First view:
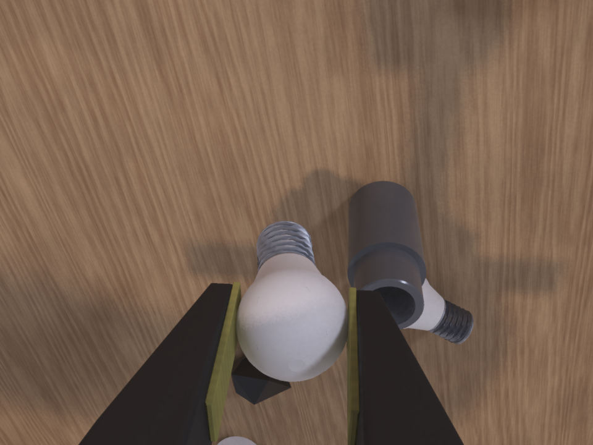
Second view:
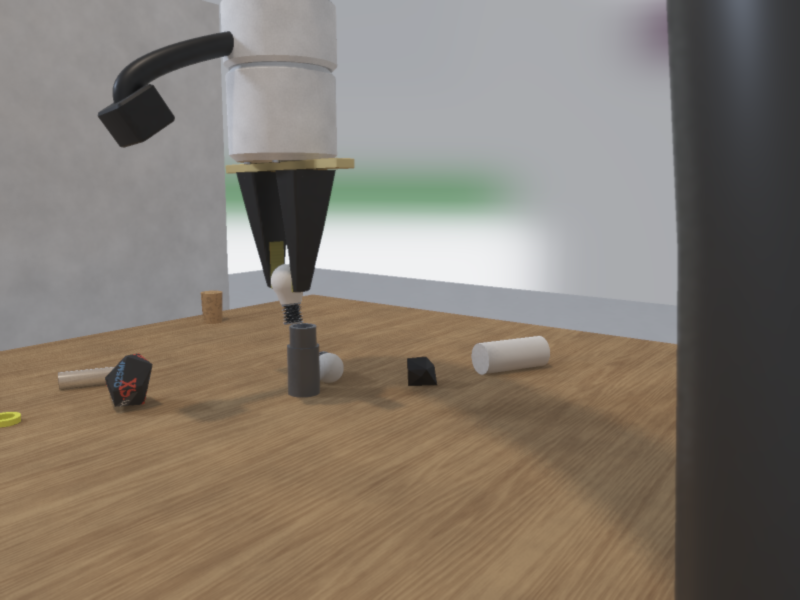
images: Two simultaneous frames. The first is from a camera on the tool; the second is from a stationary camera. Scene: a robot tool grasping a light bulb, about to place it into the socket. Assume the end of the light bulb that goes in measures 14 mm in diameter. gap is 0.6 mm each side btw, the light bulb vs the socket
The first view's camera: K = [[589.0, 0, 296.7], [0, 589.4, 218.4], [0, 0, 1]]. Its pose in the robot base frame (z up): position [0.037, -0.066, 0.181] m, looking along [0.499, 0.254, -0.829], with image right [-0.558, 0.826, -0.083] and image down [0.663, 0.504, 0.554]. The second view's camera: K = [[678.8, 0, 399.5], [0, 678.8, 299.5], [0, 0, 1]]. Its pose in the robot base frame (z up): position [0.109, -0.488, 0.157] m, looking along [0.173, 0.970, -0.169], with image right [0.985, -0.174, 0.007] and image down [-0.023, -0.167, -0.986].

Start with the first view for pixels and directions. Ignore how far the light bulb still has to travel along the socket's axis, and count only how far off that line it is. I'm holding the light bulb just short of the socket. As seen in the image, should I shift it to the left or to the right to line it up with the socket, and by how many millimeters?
To the right, 28.8 mm
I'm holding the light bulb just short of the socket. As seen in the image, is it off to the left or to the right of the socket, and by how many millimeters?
To the left, 28.8 mm
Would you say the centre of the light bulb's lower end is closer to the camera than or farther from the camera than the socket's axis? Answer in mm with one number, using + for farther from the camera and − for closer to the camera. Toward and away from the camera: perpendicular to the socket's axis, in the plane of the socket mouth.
-29.1
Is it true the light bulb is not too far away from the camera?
Yes
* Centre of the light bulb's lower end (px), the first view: (283,241)
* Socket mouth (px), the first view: (388,306)
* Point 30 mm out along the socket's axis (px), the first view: (394,388)
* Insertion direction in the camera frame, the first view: [0.08, -0.55, 0.83]
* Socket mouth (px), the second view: (302,325)
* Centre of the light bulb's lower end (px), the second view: (293,323)
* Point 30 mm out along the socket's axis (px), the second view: (302,285)
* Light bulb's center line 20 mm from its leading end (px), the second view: (290,294)
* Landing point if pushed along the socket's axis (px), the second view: (293,338)
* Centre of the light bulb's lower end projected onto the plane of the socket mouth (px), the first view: (287,219)
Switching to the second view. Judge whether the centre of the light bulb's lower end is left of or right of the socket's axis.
Left
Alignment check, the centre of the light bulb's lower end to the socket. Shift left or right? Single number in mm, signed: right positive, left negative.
6.5
